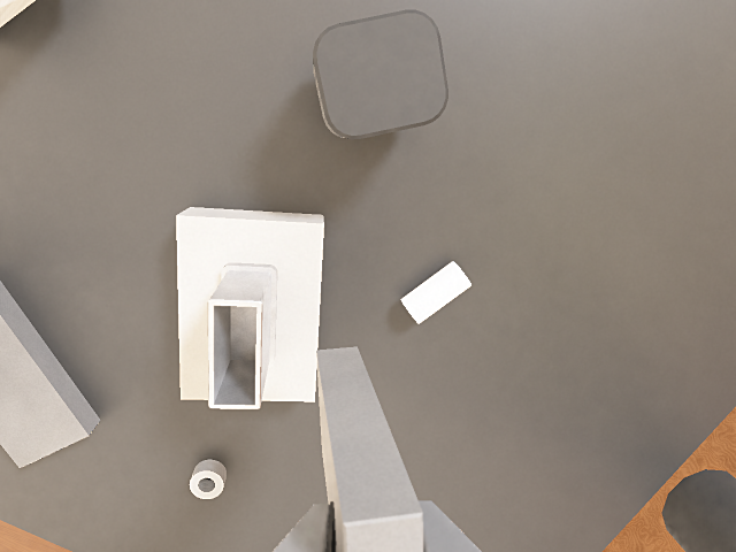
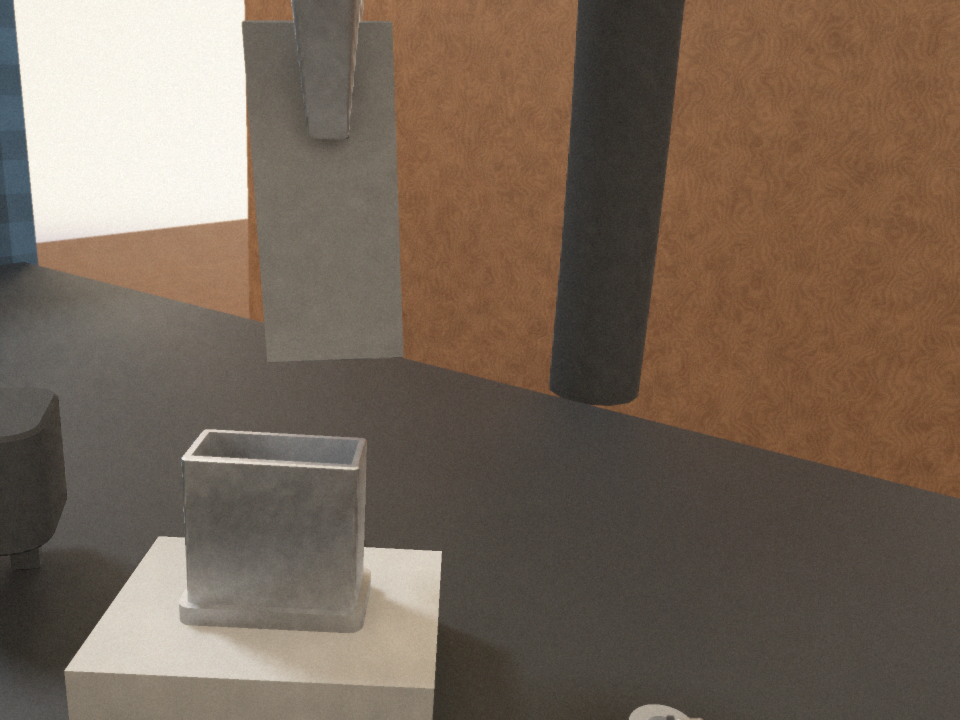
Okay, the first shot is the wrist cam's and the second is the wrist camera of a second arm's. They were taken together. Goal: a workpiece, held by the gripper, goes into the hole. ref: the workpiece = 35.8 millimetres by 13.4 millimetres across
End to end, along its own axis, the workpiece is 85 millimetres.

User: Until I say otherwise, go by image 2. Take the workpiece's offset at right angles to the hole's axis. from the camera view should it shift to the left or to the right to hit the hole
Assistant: to the left
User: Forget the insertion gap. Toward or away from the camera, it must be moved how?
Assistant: Toward the camera
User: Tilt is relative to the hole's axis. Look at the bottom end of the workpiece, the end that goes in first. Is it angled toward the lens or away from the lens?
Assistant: toward
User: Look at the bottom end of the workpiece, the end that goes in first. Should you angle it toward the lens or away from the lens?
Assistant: away
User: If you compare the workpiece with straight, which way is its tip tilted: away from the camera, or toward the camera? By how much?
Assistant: Toward the camera, 3.4 degrees
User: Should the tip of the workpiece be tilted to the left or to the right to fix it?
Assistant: The tip should be tilted to the left.
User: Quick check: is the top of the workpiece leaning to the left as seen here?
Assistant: Yes.
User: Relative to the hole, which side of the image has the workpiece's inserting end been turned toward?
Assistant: Right
